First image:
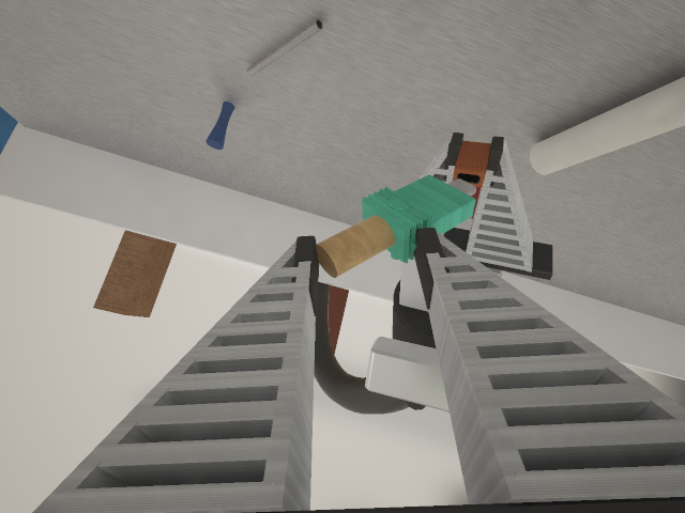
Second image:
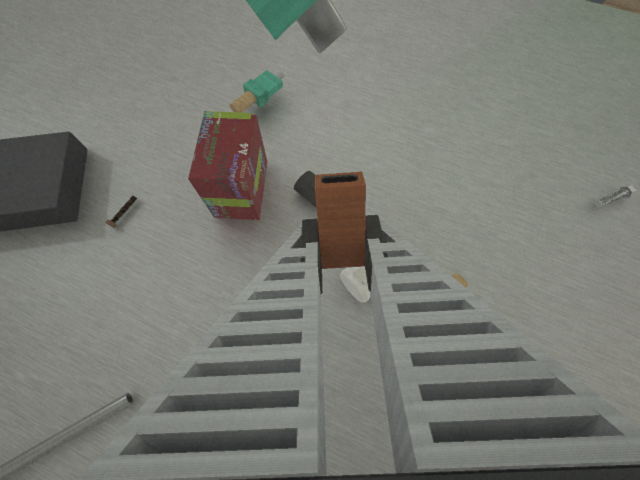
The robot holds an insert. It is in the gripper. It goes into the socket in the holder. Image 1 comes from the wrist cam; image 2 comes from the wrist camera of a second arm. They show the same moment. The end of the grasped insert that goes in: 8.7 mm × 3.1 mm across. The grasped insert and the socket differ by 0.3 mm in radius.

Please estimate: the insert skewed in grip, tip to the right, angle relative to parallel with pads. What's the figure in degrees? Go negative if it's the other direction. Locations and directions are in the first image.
56
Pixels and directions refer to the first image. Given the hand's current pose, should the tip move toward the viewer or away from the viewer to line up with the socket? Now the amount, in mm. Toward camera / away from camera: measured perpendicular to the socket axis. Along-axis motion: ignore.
14 mm away
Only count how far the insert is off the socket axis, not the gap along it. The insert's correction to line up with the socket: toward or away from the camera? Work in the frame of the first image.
Away
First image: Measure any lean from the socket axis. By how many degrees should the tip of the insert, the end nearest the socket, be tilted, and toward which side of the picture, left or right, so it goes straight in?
34° to the left
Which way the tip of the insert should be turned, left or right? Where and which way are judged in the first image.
It should be turned to the left.
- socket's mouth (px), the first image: (468, 178)
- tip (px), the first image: (466, 185)
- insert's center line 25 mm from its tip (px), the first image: (415, 213)
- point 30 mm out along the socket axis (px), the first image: (459, 217)
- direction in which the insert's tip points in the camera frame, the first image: [0.82, -0.44, 0.38]
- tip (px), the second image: (333, 41)
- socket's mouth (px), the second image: (339, 178)
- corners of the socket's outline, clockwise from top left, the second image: (322, 176), (356, 174), (357, 180), (322, 183)
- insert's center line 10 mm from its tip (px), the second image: (307, 1)
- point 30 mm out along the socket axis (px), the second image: (334, 50)
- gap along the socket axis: 30 mm
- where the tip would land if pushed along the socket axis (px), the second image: (337, 156)
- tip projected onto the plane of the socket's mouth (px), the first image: (475, 148)
